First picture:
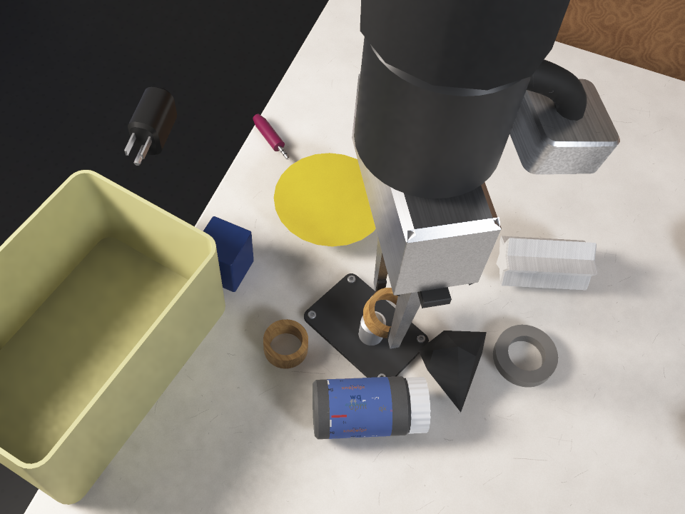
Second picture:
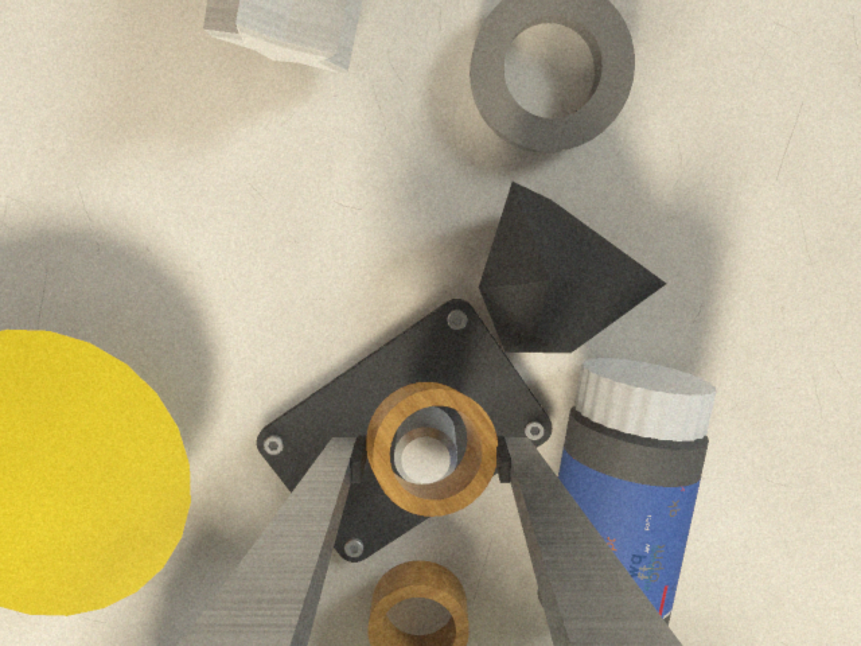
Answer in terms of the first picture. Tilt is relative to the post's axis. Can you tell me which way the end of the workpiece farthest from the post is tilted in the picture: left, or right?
Right
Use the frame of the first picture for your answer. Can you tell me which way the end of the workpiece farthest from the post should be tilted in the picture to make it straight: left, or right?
Left
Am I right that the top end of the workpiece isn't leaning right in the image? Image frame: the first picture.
No
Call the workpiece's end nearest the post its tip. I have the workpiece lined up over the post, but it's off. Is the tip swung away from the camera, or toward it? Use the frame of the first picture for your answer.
Away from the camera.
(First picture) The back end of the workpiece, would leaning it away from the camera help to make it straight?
Yes
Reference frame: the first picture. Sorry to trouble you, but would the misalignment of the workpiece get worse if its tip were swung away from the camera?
Yes
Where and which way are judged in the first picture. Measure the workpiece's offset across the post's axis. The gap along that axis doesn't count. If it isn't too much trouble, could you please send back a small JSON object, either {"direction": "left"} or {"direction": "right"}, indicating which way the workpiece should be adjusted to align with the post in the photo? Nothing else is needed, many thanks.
{"direction": "left"}
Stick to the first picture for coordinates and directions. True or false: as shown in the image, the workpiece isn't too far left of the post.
True
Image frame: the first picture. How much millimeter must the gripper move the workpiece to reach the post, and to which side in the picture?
6 mm to the left
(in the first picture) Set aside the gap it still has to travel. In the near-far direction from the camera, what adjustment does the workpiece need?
Move it nearer the camera.
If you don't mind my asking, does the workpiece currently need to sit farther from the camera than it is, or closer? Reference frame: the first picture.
closer
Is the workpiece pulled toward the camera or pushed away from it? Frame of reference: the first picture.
pushed
